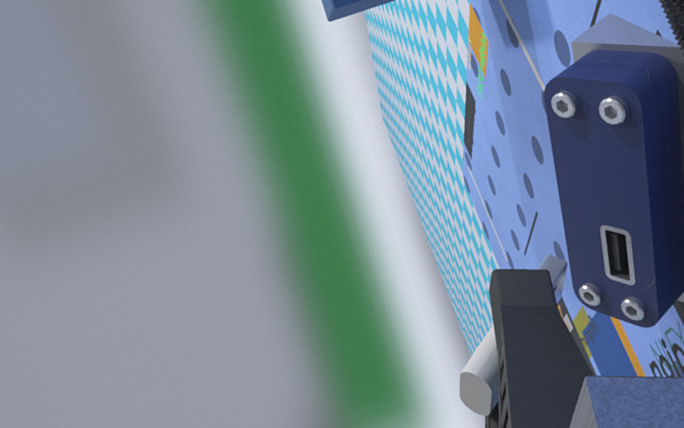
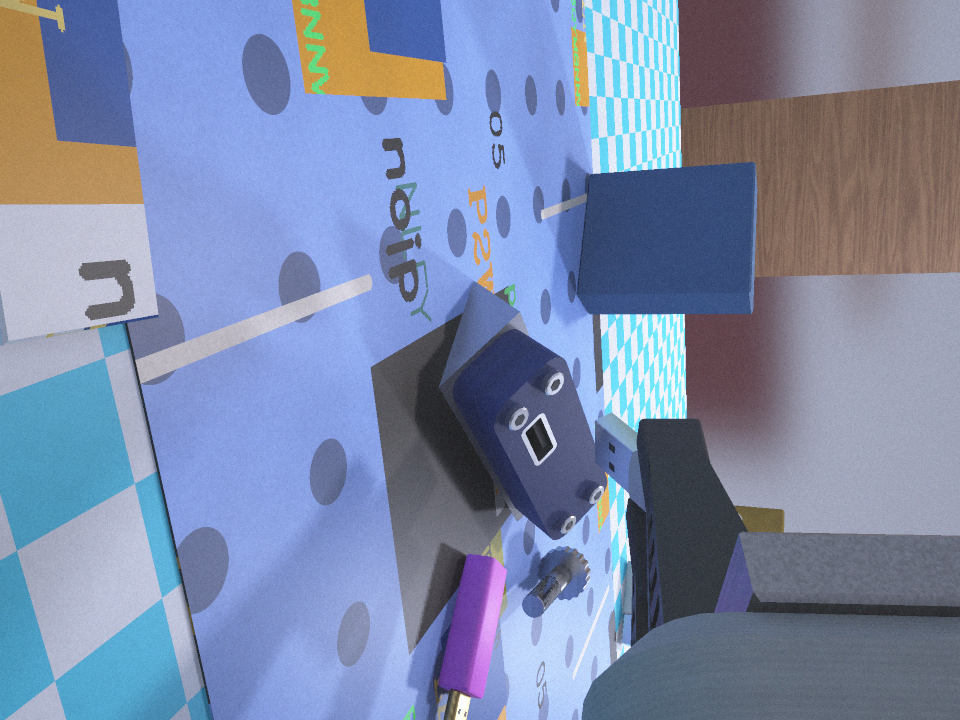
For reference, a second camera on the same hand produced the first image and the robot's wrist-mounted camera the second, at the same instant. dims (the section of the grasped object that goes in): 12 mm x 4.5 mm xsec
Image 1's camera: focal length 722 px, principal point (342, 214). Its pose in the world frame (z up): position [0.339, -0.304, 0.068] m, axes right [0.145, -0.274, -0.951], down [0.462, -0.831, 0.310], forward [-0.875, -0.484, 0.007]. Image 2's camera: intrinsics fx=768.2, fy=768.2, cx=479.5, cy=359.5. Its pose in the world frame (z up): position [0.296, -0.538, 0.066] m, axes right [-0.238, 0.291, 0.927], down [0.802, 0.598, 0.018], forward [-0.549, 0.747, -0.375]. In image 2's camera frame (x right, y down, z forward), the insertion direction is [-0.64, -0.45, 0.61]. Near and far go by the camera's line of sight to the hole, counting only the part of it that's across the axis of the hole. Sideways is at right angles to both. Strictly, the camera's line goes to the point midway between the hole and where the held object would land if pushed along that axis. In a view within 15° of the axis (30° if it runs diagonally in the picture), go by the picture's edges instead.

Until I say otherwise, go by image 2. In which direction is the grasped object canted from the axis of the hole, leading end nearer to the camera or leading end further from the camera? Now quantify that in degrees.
Further, 8°
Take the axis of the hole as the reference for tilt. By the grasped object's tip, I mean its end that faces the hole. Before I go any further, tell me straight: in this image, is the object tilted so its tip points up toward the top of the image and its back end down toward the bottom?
Yes
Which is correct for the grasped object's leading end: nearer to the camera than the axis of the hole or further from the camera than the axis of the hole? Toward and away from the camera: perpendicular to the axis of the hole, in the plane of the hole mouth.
Further
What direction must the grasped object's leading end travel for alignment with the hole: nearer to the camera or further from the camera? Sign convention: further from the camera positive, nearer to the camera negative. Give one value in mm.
-1.9
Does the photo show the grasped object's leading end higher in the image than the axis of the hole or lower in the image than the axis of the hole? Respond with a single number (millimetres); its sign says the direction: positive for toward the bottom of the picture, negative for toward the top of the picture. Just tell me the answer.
-8.2
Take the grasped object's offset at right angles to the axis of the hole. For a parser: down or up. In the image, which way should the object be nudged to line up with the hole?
down
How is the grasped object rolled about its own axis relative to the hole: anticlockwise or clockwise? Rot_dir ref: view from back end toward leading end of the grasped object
Clockwise
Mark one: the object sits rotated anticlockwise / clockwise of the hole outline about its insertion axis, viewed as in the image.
clockwise
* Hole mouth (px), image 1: (617, 255)
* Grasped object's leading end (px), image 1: (555, 275)
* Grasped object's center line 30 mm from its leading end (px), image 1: (486, 377)
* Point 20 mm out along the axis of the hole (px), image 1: (564, 309)
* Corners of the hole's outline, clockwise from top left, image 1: (604, 229), (625, 234), (630, 281), (610, 275)
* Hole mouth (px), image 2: (539, 440)
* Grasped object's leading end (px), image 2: (602, 437)
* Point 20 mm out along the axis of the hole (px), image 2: (609, 492)
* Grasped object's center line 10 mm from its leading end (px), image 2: (634, 465)
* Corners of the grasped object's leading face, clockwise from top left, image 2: (593, 420), (611, 411), (611, 453), (594, 462)
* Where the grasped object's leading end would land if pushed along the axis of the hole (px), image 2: (565, 411)
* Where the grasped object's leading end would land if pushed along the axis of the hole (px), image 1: (583, 248)
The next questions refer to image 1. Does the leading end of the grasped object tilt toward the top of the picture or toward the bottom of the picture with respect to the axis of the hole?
Up
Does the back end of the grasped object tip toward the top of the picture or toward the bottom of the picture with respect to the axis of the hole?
Down
